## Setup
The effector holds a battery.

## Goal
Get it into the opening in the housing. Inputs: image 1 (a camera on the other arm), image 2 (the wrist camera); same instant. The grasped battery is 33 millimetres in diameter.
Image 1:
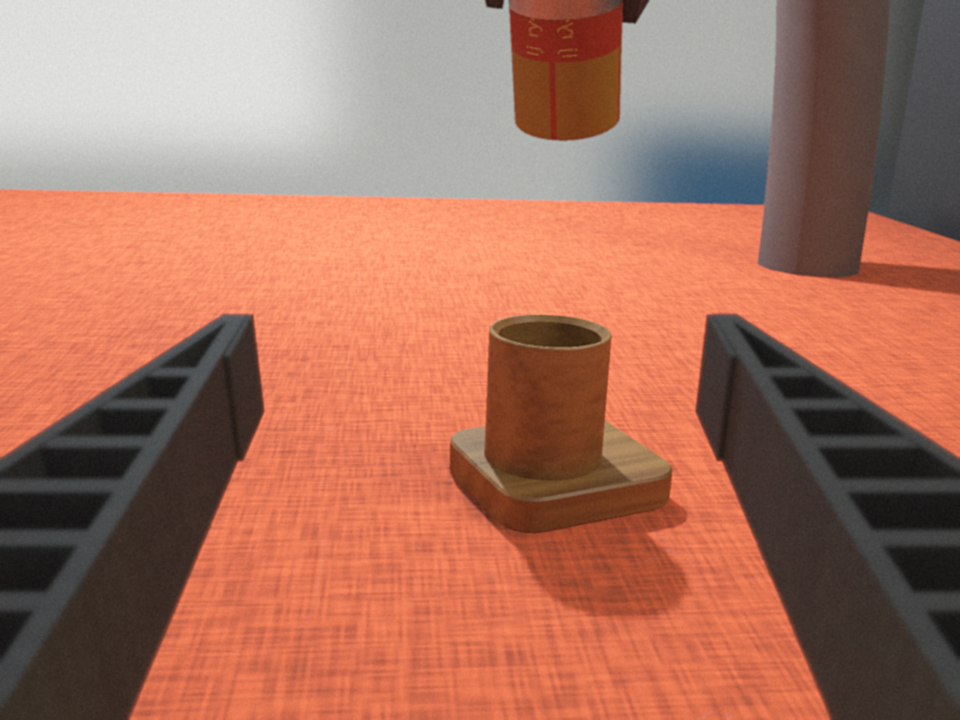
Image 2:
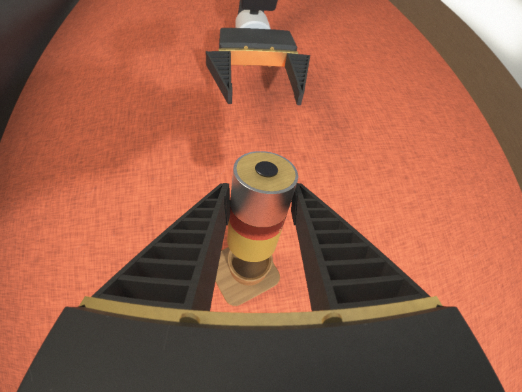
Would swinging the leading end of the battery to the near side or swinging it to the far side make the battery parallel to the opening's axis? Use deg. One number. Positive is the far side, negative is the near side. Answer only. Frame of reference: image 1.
-21
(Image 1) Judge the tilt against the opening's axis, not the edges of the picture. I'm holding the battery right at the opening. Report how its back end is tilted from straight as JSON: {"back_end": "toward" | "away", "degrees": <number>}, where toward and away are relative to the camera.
{"back_end": "toward", "degrees": 21}
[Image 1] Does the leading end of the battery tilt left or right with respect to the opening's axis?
Right
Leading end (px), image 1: [567, 118]
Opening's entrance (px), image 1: [550, 330]
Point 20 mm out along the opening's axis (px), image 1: [553, 272]
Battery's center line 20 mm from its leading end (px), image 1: [566, 55]
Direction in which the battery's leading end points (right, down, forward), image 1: [0.07, 0.78, 0.62]
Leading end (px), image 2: [251, 241]
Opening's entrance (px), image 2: [250, 258]
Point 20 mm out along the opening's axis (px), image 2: [251, 254]
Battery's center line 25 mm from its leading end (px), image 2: [256, 216]
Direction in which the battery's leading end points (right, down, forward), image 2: [-0.14, 0.70, 0.70]
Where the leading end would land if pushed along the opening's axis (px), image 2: [248, 259]
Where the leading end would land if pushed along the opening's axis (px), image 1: [554, 329]
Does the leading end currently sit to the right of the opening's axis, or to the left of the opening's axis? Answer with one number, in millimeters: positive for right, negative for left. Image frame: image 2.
-1.3
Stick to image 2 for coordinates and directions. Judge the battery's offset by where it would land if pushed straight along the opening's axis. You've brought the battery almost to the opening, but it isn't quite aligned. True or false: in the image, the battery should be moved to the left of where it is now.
False
